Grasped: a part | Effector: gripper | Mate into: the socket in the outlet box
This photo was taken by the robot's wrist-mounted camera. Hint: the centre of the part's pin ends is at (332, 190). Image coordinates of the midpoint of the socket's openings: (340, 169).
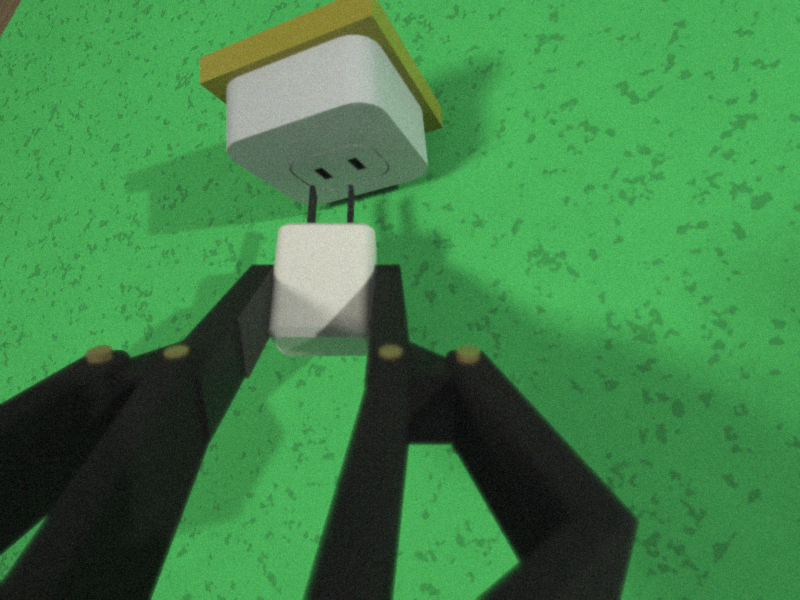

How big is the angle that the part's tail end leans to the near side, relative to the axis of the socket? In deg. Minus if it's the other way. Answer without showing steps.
+10.2
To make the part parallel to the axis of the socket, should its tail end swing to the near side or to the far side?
Far side
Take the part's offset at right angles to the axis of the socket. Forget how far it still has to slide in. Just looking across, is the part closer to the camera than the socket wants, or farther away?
farther away
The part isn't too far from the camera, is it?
Yes, it is.
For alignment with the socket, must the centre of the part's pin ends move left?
No
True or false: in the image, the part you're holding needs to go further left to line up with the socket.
False
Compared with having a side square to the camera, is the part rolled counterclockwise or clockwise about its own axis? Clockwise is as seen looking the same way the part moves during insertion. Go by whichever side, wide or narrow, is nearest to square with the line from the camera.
Counterclockwise
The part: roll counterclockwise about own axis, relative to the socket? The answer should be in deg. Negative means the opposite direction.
-22.9
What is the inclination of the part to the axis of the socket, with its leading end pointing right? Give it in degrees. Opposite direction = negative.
+5.6
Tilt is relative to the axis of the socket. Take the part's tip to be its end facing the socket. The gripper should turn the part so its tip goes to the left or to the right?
So the tip goes to the left.
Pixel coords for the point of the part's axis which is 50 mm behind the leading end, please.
(323, 329)
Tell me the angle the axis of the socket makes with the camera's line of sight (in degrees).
61.8°
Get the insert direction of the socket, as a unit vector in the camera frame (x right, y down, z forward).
[-0.08, -0.97, 0.24]
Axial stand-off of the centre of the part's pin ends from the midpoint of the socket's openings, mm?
6.8 mm
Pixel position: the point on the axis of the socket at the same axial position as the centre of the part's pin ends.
(341, 187)
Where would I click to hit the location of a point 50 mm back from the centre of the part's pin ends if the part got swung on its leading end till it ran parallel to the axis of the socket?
(341, 336)
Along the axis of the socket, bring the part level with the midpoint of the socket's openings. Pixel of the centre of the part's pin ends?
(331, 171)
